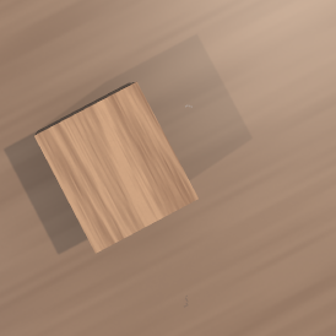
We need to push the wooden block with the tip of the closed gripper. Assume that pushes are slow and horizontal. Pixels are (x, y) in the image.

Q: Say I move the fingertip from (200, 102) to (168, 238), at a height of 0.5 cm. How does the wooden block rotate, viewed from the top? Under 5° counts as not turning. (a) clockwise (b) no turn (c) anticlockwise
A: a
